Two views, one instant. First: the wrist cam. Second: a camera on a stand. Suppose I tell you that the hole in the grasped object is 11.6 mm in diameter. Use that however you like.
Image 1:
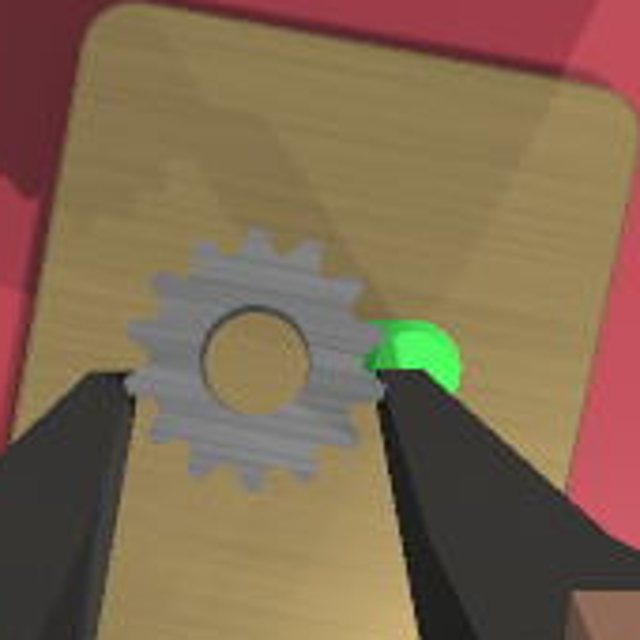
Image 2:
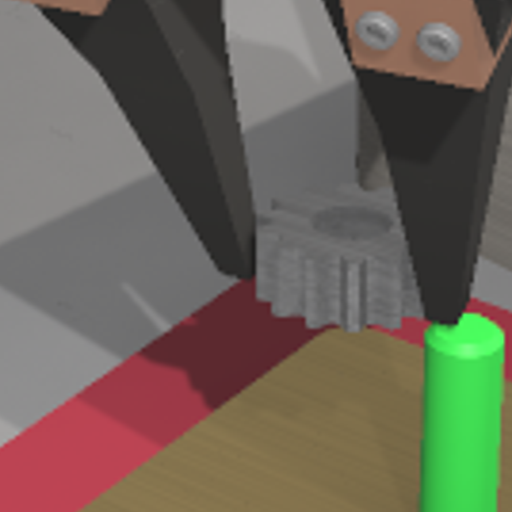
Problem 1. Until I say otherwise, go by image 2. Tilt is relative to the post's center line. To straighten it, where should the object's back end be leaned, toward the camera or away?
It should be leaned toward the camera.
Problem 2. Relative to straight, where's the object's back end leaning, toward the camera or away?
It's leaning away from the camera.
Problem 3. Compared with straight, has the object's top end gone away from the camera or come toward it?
Away
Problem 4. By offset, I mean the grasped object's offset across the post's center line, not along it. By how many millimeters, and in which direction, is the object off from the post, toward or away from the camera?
7 mm away from the camera
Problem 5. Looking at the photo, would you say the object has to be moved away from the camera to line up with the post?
No
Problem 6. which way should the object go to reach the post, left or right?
right
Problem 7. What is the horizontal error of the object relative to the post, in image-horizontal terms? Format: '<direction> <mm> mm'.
left 16 mm
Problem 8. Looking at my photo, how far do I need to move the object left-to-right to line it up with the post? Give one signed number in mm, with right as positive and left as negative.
+16 mm
